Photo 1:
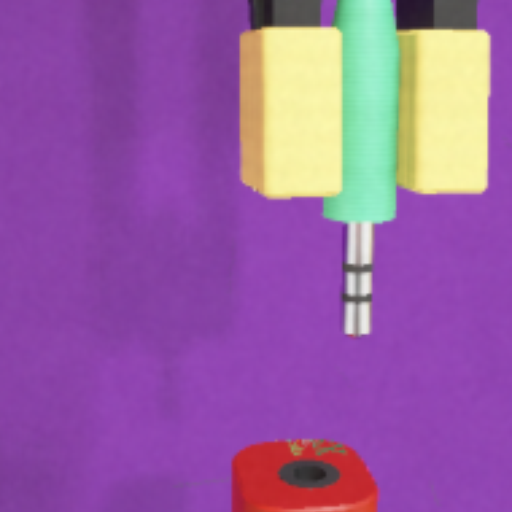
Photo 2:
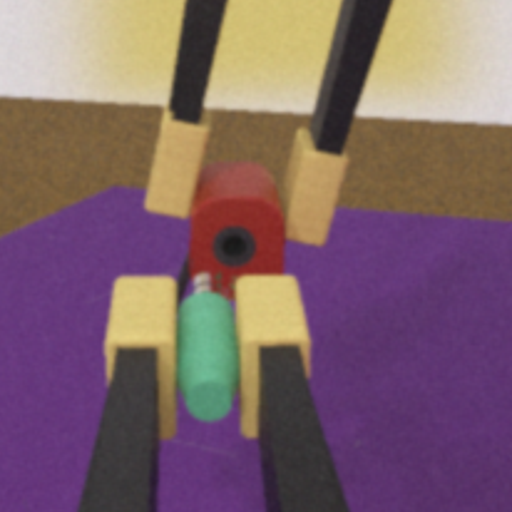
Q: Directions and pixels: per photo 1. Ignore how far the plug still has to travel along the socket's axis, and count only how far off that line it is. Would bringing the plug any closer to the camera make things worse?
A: No
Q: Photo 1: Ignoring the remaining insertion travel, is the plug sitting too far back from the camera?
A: Yes.
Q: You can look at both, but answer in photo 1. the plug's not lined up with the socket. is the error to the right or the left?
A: to the right
